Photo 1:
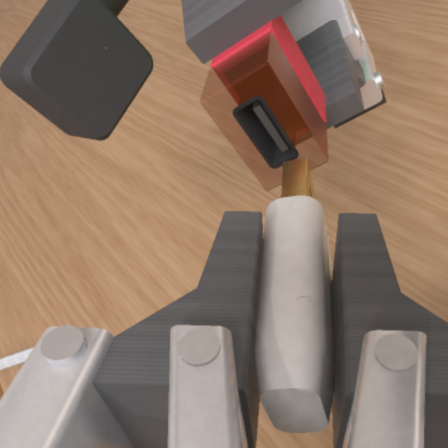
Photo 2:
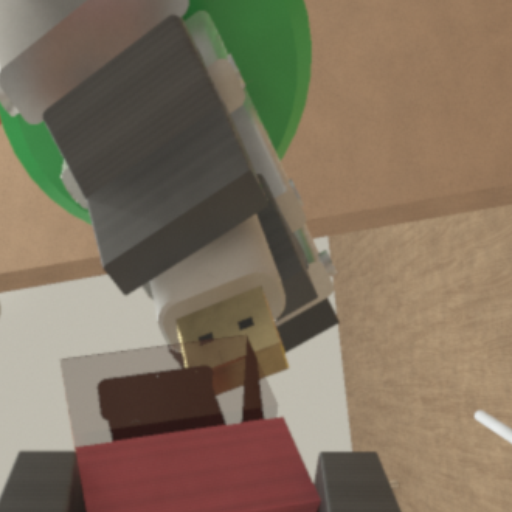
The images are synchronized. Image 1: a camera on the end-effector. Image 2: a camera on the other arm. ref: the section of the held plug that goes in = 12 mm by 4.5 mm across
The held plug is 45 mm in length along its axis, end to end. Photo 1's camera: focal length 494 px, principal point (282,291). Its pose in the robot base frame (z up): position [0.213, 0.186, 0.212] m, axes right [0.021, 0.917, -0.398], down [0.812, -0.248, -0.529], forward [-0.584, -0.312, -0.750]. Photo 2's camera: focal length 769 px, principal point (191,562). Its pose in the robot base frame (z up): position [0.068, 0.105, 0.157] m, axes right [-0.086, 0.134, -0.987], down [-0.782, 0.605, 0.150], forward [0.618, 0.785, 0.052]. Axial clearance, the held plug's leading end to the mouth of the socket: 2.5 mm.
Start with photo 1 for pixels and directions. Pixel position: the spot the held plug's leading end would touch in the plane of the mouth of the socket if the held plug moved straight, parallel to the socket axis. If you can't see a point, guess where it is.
(301,177)

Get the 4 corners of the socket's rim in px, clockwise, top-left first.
(235,112), (259,98), (296,155), (273,166)

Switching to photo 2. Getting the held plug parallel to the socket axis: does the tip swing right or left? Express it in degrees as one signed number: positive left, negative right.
-4

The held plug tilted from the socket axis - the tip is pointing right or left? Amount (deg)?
Left, 4°

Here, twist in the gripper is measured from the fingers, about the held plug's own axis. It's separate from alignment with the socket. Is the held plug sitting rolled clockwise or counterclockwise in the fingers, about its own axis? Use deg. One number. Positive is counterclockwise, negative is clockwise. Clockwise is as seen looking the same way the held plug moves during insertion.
11

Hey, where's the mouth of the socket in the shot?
(156,393)

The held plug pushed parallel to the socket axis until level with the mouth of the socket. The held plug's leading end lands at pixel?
(244,386)

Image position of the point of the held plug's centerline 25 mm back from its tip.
(207,259)

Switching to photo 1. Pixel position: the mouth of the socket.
(266,134)

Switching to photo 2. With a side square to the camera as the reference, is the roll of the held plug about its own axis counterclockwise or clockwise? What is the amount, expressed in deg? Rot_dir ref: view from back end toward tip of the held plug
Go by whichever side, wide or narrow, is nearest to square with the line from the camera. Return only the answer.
Clockwise, 4°

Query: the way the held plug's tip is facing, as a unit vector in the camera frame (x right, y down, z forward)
[0.15, 0.80, -0.59]

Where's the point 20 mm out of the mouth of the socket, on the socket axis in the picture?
(129,301)

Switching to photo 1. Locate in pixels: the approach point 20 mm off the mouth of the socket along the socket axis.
(259,204)

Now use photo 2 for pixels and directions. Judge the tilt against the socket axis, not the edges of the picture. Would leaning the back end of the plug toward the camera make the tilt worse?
Yes

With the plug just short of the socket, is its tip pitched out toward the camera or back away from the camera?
Back away from the camera

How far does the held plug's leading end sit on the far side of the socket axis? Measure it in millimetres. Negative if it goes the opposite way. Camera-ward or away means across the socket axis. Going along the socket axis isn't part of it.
4

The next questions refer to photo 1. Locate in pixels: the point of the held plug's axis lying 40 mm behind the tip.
(296,379)

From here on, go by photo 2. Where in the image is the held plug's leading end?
(239,374)

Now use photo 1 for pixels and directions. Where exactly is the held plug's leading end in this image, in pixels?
(300,185)

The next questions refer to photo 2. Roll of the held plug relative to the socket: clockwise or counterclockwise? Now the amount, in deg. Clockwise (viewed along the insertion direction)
Clockwise, 20°

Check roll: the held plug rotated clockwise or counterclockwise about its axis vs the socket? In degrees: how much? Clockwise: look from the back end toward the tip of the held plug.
Clockwise, 20°

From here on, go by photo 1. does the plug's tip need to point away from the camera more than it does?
yes
